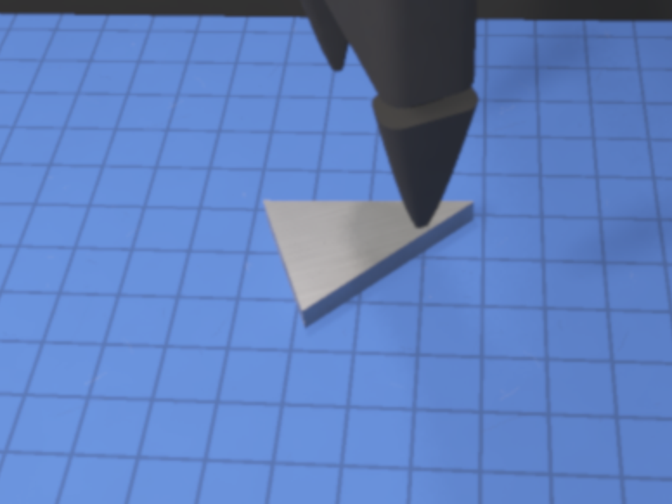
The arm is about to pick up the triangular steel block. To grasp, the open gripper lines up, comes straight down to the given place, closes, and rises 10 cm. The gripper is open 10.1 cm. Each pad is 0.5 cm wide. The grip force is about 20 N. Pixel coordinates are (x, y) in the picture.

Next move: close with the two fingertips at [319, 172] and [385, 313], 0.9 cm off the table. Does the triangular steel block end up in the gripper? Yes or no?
Yes
